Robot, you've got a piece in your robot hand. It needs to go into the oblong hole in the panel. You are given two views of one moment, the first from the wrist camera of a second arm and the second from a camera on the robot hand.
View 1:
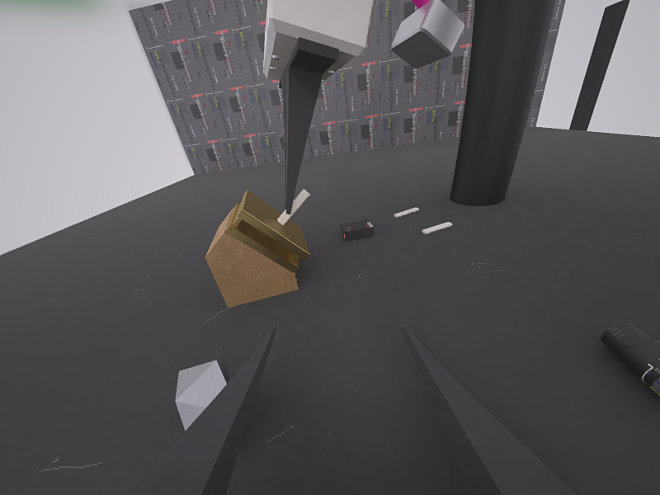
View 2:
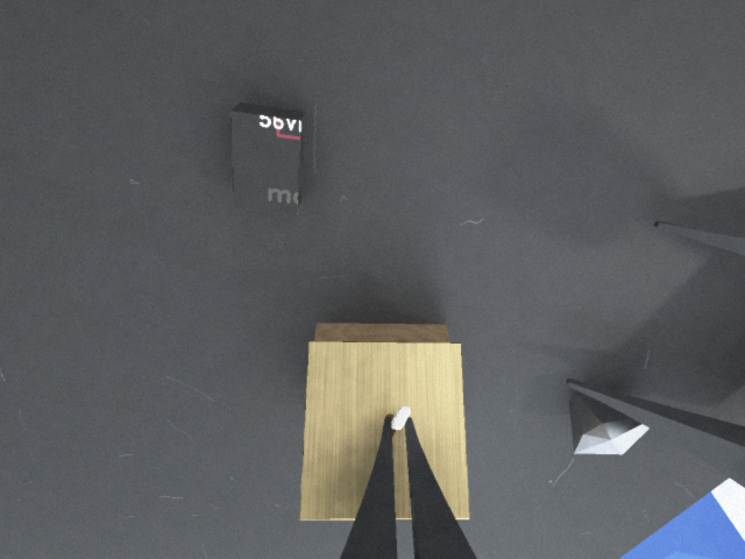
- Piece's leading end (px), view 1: (280, 222)
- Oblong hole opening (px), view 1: (277, 220)
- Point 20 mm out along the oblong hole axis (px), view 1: (289, 205)
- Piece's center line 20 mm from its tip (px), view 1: (293, 207)
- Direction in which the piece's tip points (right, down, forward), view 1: [-0.67, 0.73, 0.14]
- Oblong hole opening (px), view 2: (390, 425)
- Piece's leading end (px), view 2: (397, 419)
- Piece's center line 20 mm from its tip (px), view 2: (399, 418)
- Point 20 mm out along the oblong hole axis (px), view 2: (393, 427)
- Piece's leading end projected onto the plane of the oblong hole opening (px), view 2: (397, 419)
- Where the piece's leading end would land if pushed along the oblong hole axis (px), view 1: (279, 223)
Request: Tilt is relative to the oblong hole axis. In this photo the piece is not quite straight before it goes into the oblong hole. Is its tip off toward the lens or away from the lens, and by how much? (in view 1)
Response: Toward the lens, 3°
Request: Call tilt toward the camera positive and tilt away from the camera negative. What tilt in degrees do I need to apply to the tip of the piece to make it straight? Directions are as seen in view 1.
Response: -3°
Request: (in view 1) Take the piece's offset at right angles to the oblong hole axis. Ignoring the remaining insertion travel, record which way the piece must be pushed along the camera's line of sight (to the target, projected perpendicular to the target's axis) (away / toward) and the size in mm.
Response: Away, 3 mm
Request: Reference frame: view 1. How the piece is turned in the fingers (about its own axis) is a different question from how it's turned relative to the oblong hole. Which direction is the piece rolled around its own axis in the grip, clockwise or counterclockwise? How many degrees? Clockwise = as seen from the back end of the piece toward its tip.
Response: 29° clockwise
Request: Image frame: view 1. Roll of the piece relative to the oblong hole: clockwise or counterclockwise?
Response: Clockwise
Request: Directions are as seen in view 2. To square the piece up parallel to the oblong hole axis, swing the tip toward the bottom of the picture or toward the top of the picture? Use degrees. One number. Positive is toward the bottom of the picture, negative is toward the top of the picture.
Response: -3
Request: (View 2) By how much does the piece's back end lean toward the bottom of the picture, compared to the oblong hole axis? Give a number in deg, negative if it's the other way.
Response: -3
